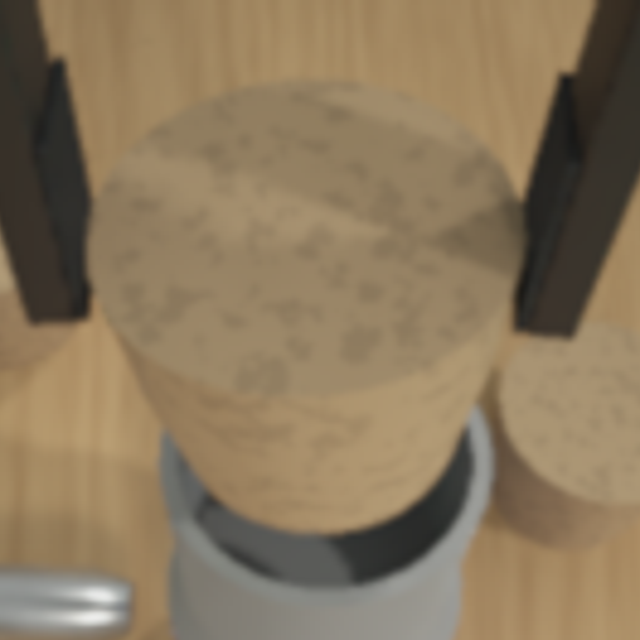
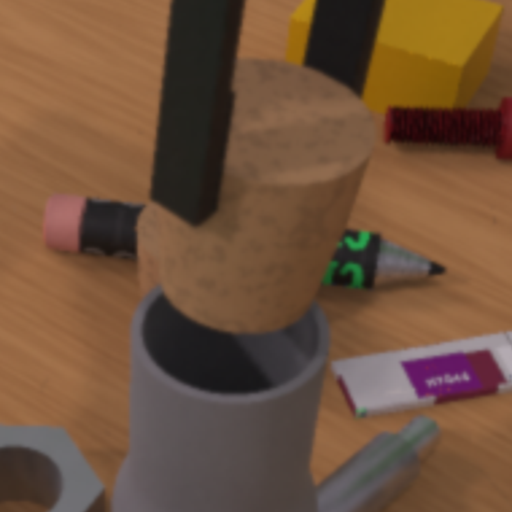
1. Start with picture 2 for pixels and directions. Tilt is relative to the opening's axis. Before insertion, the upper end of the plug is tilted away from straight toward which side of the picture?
Right
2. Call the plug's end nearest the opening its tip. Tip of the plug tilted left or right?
Left
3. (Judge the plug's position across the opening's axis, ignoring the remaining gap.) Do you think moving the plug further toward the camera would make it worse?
No
